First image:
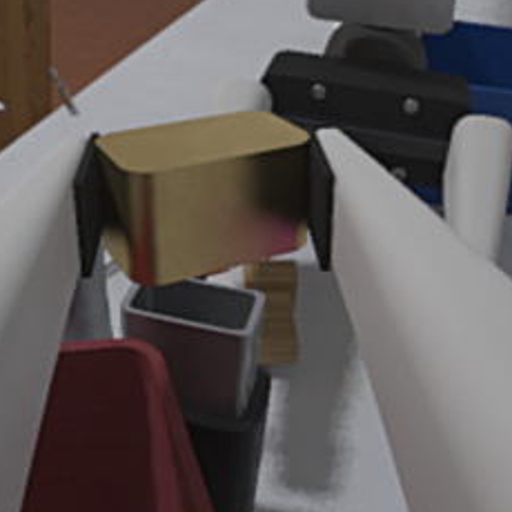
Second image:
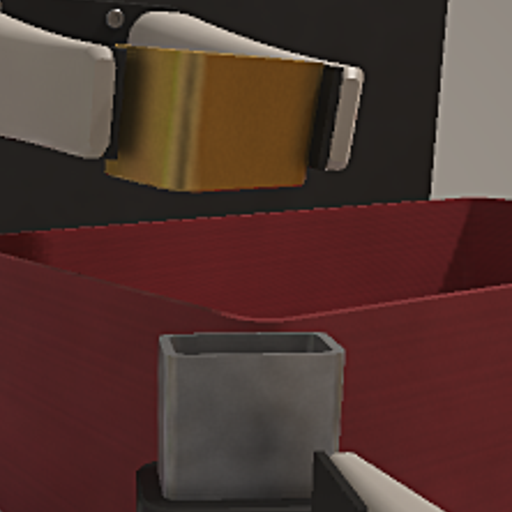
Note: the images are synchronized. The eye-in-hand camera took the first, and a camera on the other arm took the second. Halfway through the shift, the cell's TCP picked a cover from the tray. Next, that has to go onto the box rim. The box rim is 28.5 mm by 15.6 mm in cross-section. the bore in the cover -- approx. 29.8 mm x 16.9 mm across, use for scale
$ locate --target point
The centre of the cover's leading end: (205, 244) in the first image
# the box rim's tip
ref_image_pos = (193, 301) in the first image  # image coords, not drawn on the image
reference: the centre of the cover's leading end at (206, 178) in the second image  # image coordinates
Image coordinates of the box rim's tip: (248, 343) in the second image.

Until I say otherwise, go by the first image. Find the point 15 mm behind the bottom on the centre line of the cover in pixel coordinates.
(203, 165)

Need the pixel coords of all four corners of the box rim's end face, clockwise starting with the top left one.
(141, 268), (266, 292), (251, 337), (117, 308)

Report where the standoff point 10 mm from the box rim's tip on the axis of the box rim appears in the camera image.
(195, 262)

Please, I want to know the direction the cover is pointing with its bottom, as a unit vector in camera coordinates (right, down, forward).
[0.03, 0.96, 0.27]

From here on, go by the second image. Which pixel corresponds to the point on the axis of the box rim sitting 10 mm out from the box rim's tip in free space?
(250, 282)

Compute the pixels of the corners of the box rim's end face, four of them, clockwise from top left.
(157, 334), (323, 331), (348, 353), (165, 356)

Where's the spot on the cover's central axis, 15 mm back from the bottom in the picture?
(217, 85)

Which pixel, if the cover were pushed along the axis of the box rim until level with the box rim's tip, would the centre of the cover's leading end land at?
(203, 324)

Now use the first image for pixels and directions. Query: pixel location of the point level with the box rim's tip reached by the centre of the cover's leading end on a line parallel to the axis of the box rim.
(198, 351)

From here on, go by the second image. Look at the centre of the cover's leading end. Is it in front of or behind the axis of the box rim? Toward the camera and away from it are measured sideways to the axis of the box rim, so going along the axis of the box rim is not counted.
behind

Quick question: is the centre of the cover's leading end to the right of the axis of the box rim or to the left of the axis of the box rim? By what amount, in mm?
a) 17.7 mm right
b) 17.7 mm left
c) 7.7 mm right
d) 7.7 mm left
d

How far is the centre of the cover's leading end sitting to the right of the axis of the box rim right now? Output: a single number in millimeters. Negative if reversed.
-7.7

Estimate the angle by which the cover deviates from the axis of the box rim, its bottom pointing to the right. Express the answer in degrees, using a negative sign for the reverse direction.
-6

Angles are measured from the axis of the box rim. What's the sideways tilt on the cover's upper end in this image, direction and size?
Right, 6°

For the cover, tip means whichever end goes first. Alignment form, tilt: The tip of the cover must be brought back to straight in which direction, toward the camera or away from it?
The tip must be brought back 4° toward the camera.

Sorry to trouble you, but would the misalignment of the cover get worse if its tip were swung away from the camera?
Yes

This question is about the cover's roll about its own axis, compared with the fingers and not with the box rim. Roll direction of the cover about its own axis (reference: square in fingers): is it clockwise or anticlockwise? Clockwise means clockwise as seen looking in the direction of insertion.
anticlockwise

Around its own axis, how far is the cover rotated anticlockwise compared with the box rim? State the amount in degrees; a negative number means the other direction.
40

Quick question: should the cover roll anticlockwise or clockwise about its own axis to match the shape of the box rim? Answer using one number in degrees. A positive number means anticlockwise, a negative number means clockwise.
-40

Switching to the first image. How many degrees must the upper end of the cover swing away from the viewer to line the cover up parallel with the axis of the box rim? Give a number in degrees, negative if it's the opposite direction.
-6

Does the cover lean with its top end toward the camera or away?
away
